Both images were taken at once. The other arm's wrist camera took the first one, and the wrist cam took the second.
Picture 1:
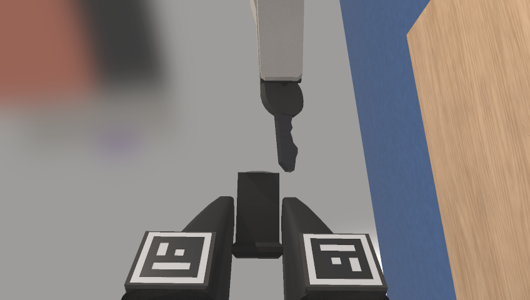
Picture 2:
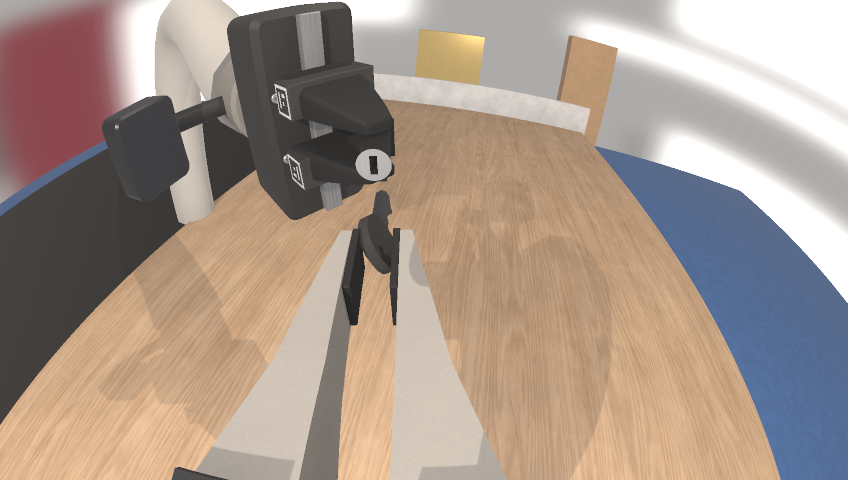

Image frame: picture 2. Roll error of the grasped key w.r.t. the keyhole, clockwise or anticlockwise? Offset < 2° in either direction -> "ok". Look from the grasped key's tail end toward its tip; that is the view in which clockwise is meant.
anticlockwise
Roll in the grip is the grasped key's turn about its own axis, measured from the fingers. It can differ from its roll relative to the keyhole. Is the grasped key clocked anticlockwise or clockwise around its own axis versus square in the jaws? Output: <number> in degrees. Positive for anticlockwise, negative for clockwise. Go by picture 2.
29
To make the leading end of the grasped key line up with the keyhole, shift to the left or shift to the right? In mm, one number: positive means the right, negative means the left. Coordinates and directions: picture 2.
-6.4
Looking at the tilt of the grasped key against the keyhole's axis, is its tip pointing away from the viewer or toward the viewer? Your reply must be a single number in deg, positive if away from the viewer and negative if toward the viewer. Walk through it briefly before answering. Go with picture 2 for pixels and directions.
Tip at (384, 195)
30 mm back along its center line: (379, 239)
If it were straight, that would be at (377, 245)
The difference has a component of 6.0 px toward the viewer
At about 2.34 px/mm, that's 6.0 / 2.34 = 2.6 mm
Its tail end leans asin(2.6 / 30) = 5° that way, so its tip points away from the viewer
Final answer: 5
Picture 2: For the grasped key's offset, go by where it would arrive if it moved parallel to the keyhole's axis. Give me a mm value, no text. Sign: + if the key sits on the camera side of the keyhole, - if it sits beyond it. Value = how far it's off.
-10.6
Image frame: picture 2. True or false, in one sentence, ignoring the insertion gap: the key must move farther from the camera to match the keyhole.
False, it must not move farther from the camera.
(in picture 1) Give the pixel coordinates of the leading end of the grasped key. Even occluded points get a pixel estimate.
(289, 171)
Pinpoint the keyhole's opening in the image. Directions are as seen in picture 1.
(258, 176)
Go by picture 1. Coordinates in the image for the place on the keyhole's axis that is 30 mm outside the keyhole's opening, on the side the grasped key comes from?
(259, 101)
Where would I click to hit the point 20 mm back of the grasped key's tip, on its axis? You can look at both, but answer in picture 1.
(285, 122)
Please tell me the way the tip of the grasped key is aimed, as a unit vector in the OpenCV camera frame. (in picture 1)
[0.07, 0.93, -0.36]
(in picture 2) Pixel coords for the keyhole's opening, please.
(373, 165)
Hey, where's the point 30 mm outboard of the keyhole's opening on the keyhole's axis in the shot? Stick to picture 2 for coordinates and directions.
(363, 210)
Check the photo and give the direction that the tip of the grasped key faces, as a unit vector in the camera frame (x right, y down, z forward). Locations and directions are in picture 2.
[-0.02, -0.58, 0.81]
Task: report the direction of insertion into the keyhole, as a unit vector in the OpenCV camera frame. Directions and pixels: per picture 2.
[0.01, -0.65, 0.76]
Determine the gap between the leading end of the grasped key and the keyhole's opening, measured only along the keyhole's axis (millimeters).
3.2
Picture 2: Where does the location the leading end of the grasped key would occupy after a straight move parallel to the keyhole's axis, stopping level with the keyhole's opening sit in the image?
(385, 191)
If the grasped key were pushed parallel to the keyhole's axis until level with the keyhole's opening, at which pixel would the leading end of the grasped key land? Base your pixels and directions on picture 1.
(289, 179)
